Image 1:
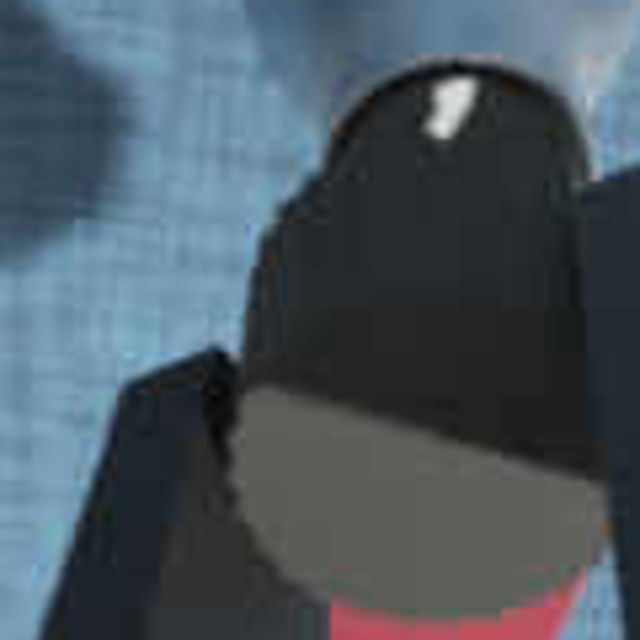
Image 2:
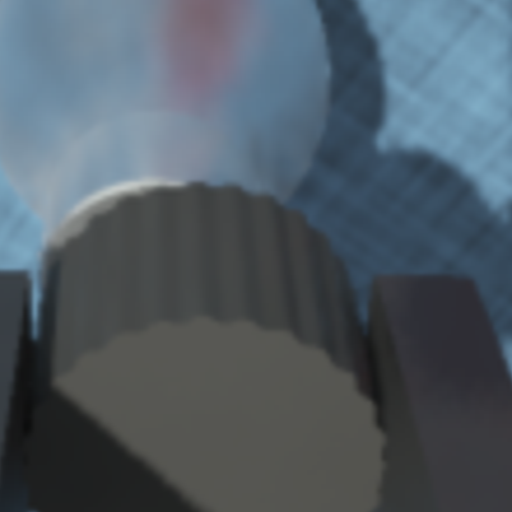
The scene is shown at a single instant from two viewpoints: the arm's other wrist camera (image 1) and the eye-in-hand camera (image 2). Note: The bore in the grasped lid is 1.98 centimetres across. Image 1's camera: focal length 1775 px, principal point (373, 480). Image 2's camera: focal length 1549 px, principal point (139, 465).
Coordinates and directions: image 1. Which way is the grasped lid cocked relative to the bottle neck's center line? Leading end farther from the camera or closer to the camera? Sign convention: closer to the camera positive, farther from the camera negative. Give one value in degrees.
0
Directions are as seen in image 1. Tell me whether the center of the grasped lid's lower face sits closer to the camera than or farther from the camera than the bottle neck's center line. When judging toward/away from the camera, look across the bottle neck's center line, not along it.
farther
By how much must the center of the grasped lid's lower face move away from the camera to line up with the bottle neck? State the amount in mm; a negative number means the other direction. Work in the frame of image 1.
-3.2
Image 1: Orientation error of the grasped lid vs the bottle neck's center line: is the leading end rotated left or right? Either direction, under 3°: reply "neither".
neither
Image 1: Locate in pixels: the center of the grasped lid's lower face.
(432, 300)
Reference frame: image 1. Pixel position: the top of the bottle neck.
(457, 185)
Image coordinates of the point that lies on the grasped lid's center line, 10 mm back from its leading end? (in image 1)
(436, 390)
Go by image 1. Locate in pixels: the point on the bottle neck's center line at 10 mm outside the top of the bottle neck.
(462, 262)
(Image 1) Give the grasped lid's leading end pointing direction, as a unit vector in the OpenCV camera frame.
[0.01, -0.61, 0.79]
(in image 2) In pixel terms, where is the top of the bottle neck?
(154, 288)
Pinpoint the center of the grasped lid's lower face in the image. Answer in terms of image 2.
(196, 326)
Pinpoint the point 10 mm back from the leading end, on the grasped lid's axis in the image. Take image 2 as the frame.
(200, 404)
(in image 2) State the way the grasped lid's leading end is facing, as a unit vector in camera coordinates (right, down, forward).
[0.01, -0.60, 0.80]
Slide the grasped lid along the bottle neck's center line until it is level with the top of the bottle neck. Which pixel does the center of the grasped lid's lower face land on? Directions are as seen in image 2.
(194, 264)
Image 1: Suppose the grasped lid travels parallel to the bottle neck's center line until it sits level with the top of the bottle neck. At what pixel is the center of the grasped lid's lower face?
(430, 230)
